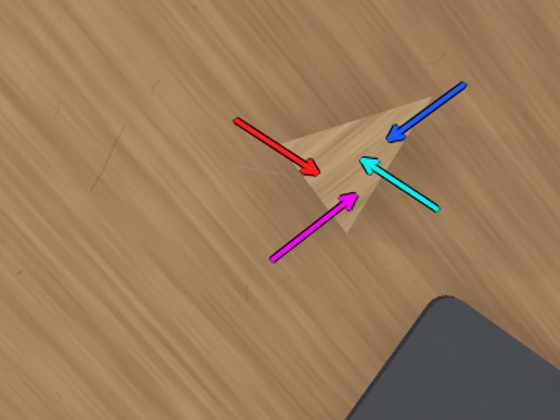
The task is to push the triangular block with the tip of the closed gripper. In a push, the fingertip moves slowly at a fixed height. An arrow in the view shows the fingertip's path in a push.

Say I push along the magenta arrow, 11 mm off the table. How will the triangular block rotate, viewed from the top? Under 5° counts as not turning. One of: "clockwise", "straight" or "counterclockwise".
counterclockwise
